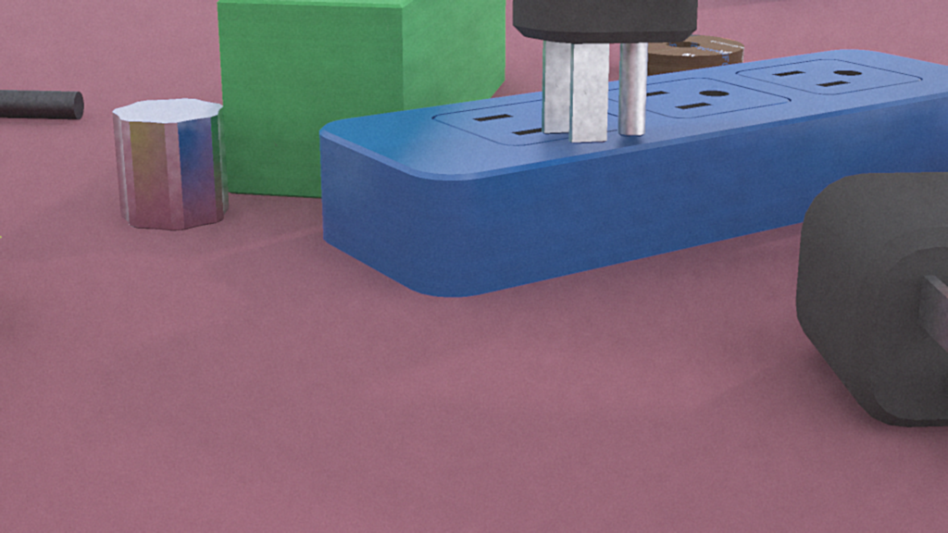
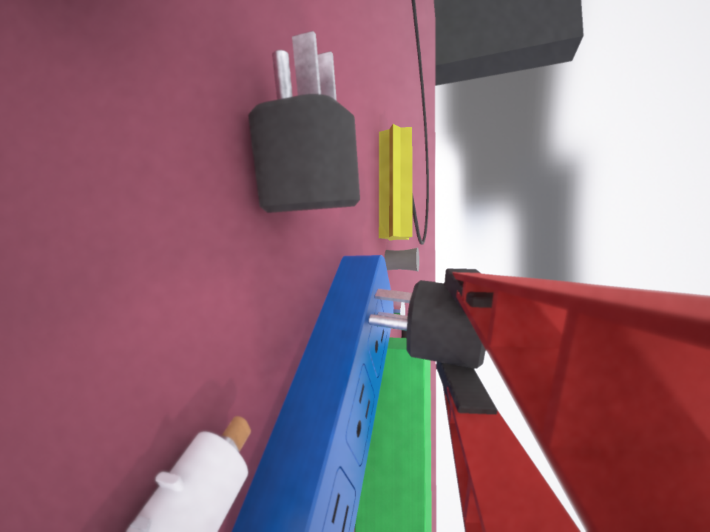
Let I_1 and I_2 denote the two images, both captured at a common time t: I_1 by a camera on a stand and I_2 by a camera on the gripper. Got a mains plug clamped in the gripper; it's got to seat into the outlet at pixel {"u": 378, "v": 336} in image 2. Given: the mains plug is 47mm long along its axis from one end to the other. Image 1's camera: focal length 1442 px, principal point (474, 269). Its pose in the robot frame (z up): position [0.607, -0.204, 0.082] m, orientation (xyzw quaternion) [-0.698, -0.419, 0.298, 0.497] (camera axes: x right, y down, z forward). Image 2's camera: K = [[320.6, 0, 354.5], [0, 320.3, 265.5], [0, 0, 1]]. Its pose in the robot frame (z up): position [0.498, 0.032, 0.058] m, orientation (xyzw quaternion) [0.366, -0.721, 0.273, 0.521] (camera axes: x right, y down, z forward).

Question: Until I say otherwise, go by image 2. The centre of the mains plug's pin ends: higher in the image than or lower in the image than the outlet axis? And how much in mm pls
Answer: higher, 11.2 mm
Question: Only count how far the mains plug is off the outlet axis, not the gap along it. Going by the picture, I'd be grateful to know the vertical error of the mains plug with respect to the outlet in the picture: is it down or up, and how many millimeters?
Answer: Up, 11.2 mm
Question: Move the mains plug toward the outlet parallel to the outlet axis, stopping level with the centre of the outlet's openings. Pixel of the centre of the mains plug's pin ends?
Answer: (371, 311)
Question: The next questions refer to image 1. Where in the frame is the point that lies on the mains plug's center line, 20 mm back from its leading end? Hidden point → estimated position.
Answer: (603, 20)
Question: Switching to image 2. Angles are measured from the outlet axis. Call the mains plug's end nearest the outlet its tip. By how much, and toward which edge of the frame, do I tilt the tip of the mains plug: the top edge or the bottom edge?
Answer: 6° toward the bottom edge
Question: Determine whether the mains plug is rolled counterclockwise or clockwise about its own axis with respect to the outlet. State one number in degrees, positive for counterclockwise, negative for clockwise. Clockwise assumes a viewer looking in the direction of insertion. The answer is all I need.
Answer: -14
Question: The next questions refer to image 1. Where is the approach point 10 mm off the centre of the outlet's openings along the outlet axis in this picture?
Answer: (536, 67)
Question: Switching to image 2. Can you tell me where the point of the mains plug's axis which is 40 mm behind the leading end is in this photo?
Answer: (467, 325)
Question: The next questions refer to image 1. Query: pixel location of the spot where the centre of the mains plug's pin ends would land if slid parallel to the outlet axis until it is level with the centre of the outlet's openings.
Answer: (600, 141)
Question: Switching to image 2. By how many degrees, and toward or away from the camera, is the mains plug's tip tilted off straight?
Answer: 2 degrees, toward the camera.
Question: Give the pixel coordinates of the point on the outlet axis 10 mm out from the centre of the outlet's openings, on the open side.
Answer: (399, 337)
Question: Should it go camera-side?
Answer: No.
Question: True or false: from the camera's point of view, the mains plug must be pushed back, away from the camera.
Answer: True
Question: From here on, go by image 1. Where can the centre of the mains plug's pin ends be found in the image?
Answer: (600, 137)
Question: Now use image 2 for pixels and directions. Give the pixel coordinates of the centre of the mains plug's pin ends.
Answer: (373, 311)
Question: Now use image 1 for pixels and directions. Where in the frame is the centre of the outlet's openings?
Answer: (535, 120)
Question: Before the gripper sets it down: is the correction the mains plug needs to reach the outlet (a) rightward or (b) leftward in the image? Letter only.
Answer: b
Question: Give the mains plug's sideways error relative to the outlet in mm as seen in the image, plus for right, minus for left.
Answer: +11.7 mm
